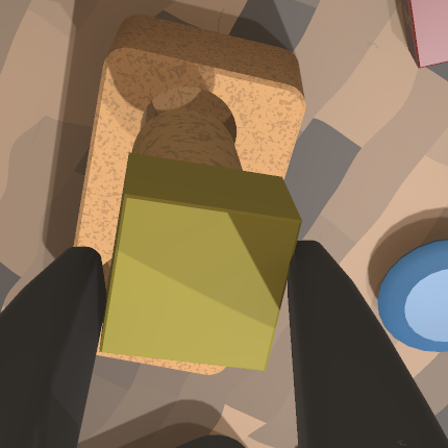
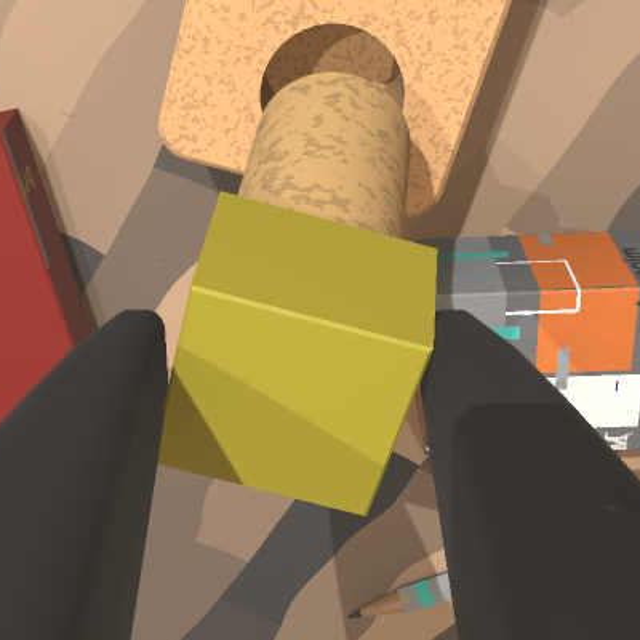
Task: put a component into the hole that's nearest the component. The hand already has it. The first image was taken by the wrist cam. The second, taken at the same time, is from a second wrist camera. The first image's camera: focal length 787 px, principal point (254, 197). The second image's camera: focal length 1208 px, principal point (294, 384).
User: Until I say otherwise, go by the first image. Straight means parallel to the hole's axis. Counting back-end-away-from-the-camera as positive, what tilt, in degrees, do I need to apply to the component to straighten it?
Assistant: 10 degrees

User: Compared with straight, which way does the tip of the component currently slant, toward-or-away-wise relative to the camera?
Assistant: Away from the camera

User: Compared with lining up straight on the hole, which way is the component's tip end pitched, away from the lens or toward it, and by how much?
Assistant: Away from the lens, 10°

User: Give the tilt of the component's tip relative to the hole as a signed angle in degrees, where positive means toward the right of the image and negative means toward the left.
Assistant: -5°

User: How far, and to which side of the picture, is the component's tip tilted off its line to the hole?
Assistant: 5° to the left

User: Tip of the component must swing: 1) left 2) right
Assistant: 2

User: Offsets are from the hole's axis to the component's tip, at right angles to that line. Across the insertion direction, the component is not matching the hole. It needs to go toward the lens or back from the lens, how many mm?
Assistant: Back from the lens, 2.4 mm.

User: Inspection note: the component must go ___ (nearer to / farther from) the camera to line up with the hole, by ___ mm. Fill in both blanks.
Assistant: Farther from, 2.4 mm
